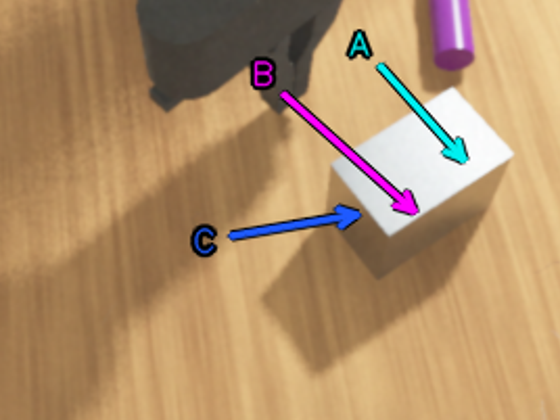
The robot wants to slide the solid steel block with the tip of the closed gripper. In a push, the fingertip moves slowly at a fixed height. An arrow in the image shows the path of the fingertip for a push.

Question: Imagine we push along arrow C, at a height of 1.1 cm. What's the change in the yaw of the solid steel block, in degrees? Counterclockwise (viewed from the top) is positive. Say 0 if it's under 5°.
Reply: 0
